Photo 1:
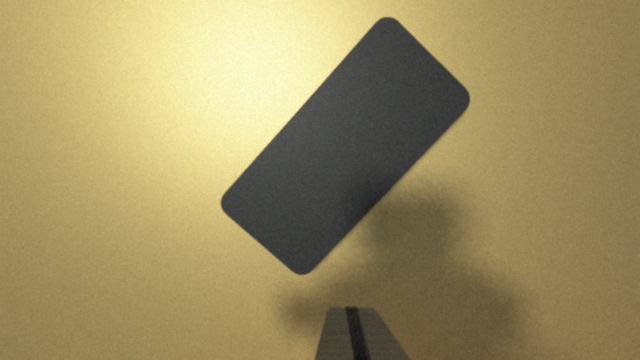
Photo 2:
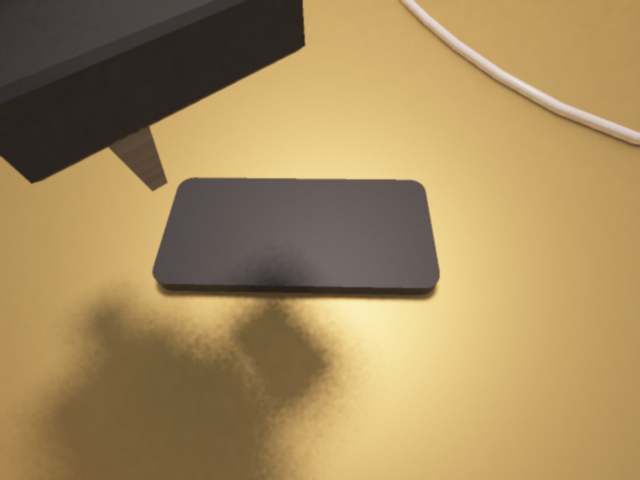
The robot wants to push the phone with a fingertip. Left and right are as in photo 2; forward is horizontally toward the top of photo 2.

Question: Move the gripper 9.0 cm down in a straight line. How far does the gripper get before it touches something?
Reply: About 7.7 cm
